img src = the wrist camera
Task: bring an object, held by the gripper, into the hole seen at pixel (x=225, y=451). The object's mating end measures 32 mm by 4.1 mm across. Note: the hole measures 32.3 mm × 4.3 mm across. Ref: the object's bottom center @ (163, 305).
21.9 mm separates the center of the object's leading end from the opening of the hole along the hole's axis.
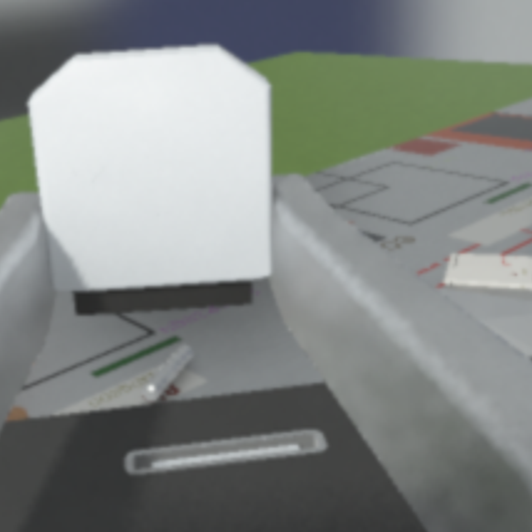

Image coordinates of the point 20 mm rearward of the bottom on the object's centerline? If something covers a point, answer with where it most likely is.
(156, 202)

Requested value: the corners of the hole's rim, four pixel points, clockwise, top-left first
(132, 455), (314, 433), (320, 447), (133, 470)

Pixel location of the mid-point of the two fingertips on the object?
(159, 237)

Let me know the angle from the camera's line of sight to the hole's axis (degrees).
56

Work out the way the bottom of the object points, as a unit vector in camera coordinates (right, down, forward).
[0.07, 0.92, 0.39]

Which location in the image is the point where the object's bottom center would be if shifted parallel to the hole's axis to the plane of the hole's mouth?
(176, 410)

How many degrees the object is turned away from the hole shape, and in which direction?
2° clockwise

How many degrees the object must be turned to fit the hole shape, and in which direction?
2° counterclockwise

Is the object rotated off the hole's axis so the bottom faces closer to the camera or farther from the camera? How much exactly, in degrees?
3 degrees farther

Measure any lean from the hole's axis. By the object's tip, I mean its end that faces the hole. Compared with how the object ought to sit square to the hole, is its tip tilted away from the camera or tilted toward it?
Away from the camera

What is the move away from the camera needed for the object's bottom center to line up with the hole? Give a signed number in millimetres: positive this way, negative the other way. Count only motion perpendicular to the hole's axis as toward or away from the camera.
-15.0

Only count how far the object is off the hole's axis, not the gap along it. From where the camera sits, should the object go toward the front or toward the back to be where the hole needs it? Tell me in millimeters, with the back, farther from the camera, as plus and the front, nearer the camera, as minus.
-15.0 mm

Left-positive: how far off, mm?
8.1 mm

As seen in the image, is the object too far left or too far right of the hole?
Too far left

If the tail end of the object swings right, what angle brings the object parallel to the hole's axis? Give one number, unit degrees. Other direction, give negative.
-3

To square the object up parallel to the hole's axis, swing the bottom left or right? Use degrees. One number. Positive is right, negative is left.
3
